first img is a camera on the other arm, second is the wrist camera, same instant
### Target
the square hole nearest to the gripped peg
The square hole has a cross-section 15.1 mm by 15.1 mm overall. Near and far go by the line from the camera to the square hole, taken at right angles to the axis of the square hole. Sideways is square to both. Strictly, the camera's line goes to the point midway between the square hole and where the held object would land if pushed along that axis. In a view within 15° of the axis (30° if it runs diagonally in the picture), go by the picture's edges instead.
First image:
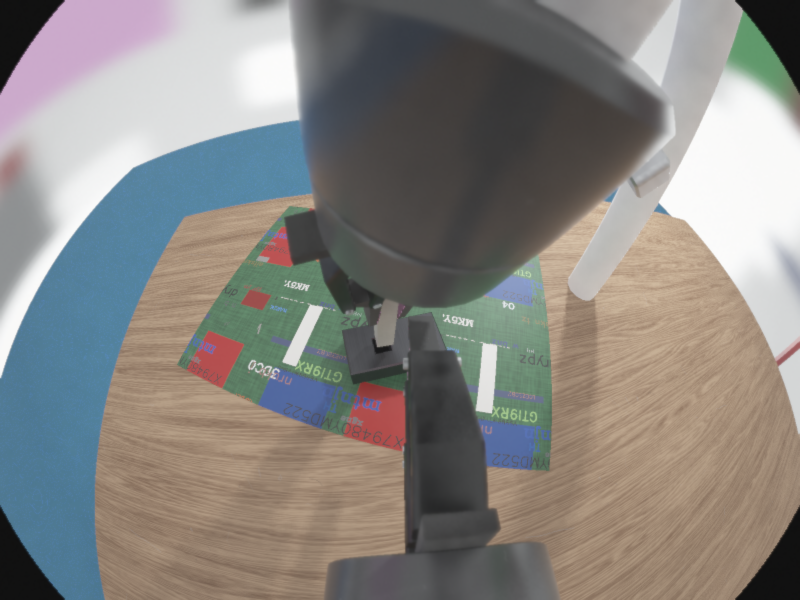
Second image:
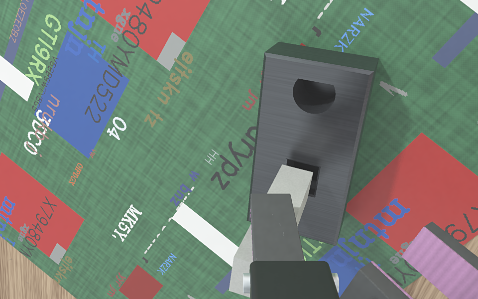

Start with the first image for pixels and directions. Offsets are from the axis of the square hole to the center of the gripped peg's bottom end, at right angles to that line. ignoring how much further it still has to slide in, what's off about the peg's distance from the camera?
it's too far

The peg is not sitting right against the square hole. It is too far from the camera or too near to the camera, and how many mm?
Too far from the camera, by 1.3 mm.

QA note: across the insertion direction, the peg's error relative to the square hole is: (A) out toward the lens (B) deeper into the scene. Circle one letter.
B

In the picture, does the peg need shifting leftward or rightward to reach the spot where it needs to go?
It needs shifting leftward.

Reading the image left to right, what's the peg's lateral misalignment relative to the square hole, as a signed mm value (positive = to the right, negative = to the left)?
+1.6 mm

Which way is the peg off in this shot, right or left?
It's off to the right.

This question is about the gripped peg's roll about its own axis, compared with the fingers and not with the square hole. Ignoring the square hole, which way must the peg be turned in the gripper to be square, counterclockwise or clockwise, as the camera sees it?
It must be turned counterclockwise in the gripper.

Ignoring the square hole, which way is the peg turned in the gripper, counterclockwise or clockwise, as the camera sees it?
It's turned clockwise in the gripper.

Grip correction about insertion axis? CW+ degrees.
-6.6°

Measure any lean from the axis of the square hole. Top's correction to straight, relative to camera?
2.4° away from the camera.

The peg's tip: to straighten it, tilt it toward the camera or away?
Toward, by 2.4°.

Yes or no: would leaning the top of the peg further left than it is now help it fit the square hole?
yes

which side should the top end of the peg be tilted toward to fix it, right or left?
left

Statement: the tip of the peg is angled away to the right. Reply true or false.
false
